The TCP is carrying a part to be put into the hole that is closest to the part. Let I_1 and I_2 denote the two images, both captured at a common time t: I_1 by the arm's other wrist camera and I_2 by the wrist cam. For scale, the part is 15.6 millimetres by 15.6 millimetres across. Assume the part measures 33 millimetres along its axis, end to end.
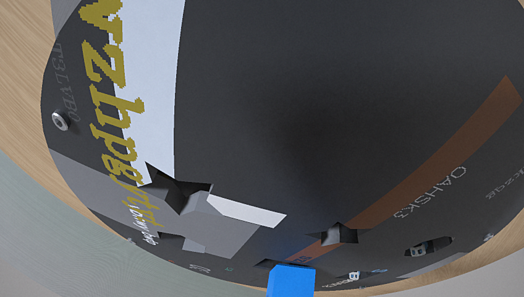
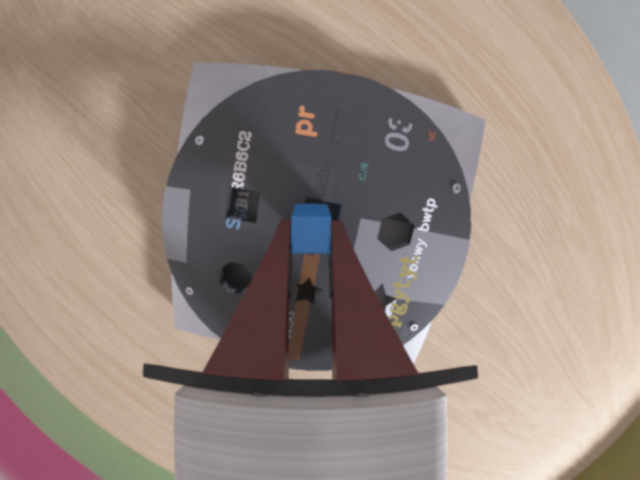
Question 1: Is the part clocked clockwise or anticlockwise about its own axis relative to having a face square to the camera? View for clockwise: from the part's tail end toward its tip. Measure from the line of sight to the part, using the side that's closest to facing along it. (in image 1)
Clockwise
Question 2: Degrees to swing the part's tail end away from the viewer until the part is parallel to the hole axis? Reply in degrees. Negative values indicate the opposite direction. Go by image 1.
0
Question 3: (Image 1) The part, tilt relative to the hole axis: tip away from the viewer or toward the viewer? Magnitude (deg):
0°
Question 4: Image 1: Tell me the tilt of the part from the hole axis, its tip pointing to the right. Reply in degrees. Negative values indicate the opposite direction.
1
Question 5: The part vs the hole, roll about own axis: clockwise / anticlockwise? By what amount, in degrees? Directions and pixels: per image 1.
9° anticlockwise
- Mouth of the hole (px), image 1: (280, 267)
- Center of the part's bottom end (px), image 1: (291, 268)
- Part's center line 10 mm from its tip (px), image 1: (288, 291)
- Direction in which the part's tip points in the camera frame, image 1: [0.15, -0.72, 0.67]
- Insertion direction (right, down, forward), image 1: [0.13, -0.73, 0.67]
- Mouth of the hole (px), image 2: (320, 218)
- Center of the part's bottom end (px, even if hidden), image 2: (311, 218)
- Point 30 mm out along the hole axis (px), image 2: (321, 233)
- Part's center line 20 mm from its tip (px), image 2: (311, 228)
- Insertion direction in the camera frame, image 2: [0.00, -0.27, 0.96]
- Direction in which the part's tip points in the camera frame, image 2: [-0.02, -0.27, 0.96]
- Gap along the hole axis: 0.3 mm
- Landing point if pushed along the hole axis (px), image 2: (311, 218)
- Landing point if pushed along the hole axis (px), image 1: (291, 268)
